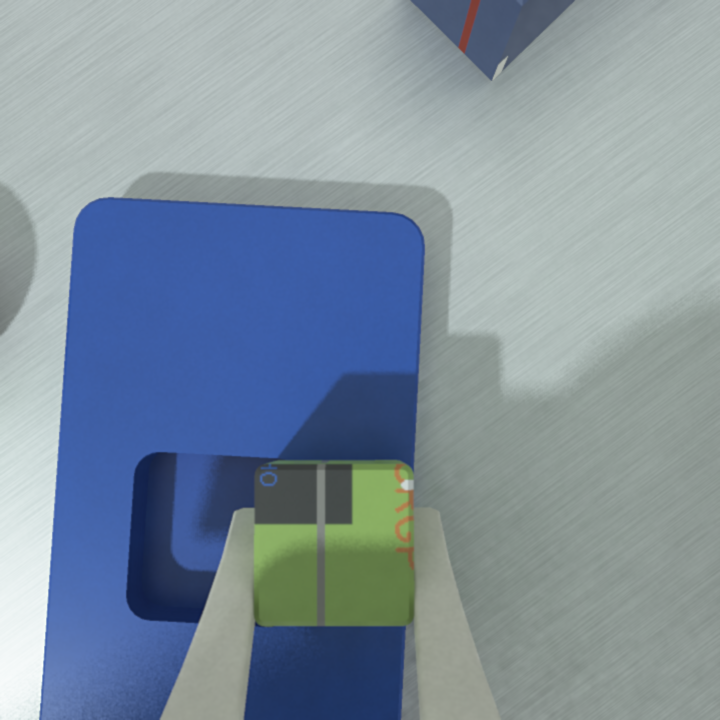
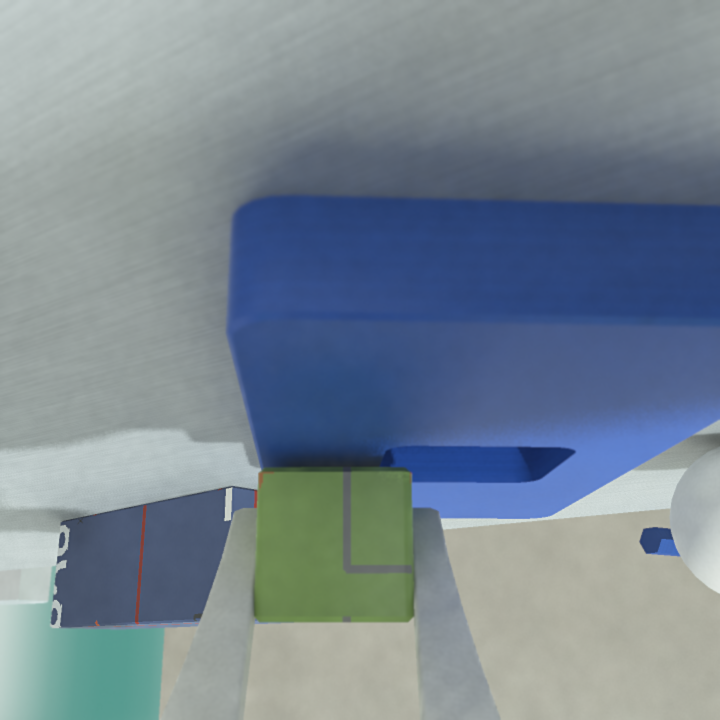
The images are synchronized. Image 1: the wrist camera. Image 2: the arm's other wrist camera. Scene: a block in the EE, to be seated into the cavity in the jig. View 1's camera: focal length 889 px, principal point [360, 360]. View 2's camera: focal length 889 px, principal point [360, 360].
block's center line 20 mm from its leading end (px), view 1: [334, 542]
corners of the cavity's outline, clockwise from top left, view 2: [387, 445], [583, 447], [535, 483], [373, 481]
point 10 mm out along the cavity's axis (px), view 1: [203, 548]
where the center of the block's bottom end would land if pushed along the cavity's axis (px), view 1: [338, 527]
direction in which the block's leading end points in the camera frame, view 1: [0.00, 0.09, 1.00]
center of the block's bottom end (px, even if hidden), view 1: [337, 529]
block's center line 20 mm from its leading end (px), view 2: [336, 599]
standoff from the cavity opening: 1.6 mm
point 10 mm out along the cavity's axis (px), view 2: [471, 525]
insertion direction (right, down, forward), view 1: [0.00, 0.05, 1.00]
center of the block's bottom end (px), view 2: [336, 477]
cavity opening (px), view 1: [213, 539]
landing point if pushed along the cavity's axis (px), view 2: [336, 468]
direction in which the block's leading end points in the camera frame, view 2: [0.00, -0.96, 0.28]
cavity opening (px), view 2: [469, 466]
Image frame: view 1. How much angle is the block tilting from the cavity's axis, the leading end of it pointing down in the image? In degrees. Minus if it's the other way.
2
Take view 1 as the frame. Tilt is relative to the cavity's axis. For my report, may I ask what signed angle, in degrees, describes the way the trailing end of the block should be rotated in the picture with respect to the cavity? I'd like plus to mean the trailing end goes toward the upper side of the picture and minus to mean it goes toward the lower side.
-2°
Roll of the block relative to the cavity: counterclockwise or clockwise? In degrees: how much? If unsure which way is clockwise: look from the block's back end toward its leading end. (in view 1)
counterclockwise, 3°
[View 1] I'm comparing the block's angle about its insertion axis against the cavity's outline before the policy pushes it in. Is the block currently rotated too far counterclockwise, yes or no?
Yes.
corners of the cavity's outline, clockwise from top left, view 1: [135, 450], [302, 459], [292, 628], [124, 619]
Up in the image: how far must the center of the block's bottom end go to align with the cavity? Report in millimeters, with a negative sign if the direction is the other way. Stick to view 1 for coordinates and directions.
-2.0
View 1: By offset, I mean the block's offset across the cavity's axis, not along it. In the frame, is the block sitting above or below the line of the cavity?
Above
